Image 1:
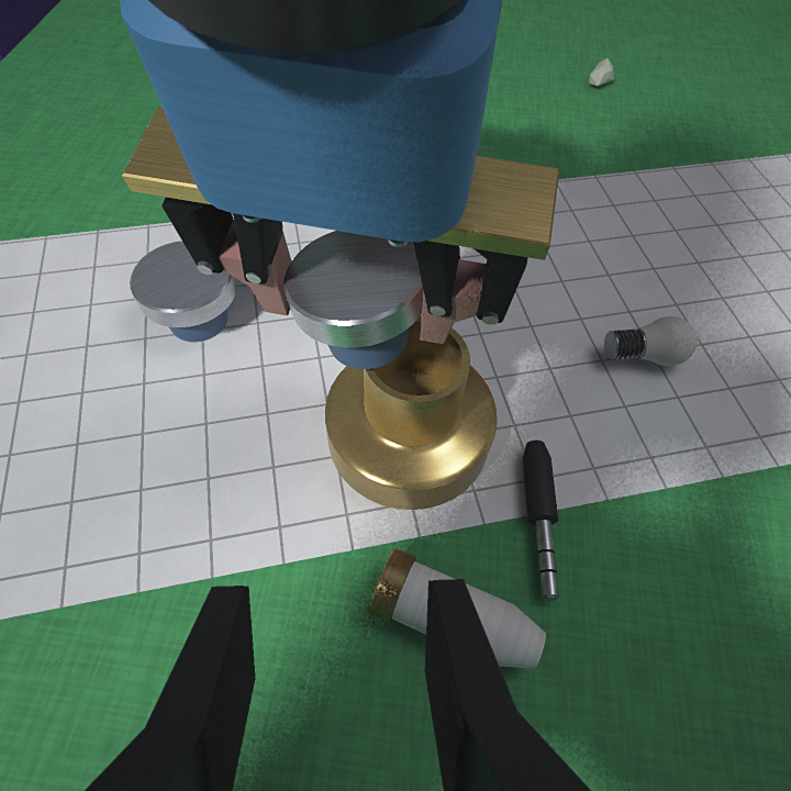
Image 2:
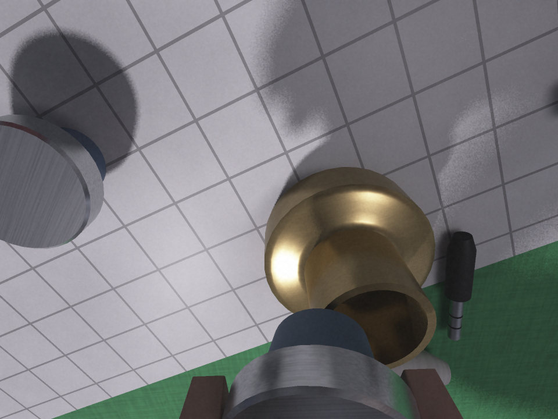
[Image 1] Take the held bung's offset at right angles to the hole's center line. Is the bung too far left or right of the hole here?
left

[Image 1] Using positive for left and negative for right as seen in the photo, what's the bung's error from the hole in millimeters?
+17.5 mm

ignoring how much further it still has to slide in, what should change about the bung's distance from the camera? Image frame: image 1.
make it closer

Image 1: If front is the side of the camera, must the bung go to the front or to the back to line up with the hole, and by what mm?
To the front, 3.4 mm.

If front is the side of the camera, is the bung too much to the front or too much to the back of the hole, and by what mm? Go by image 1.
Too much to the back, 3.4 mm.

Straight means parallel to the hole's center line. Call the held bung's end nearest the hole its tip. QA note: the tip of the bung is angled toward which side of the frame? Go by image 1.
Right

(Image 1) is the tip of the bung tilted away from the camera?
no
